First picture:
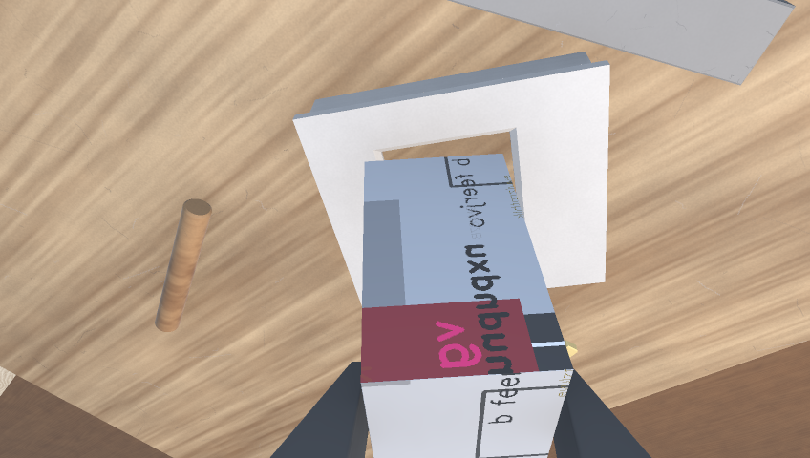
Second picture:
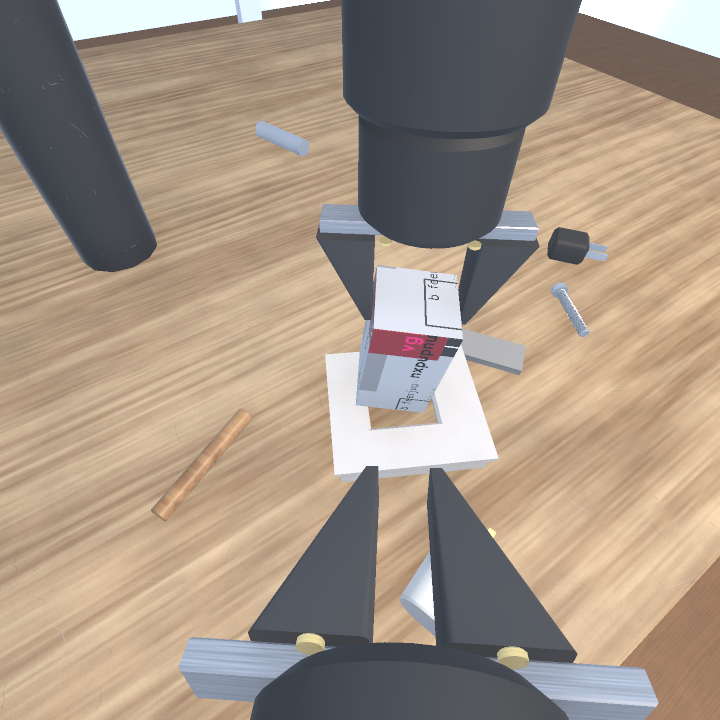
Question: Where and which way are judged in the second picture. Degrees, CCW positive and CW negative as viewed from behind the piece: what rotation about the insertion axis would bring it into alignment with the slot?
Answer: 10°
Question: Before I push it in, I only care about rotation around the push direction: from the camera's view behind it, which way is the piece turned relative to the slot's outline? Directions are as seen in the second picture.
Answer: Clockwise
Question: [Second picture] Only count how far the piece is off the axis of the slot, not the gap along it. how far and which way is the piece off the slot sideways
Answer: 7.2 mm left
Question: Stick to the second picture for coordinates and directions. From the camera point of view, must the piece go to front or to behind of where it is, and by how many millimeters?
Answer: To front, 2.6 mm
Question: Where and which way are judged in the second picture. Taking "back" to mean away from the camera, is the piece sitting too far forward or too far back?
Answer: too far back
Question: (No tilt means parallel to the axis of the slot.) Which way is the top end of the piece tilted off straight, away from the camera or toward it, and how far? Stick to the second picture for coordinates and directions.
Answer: Toward the camera, 3 degrees
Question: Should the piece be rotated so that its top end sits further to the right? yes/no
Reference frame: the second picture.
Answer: no
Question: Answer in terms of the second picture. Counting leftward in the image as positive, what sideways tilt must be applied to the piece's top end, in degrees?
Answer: 6°
